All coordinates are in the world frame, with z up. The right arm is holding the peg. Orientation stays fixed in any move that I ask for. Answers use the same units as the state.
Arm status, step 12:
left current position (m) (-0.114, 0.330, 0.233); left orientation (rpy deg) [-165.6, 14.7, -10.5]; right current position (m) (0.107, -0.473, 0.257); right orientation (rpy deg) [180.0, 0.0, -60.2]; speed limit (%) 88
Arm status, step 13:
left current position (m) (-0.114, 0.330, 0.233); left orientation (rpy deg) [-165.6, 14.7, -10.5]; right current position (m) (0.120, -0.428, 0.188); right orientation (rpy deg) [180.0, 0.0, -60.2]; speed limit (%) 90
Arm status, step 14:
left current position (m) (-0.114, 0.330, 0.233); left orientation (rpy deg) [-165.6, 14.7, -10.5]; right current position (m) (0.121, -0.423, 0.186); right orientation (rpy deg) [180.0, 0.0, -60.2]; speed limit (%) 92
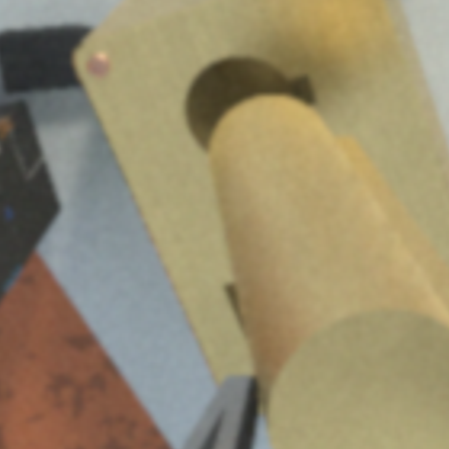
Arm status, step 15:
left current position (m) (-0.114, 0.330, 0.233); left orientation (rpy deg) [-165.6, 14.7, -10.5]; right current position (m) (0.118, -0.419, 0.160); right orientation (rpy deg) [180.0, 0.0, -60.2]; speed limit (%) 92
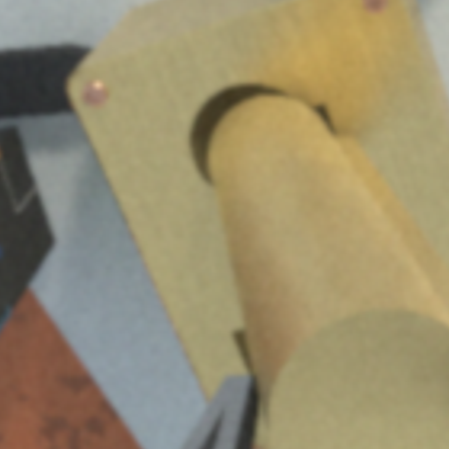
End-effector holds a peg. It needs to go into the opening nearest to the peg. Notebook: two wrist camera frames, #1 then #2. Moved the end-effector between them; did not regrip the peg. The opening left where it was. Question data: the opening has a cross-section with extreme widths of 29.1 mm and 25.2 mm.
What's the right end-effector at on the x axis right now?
0.118 m
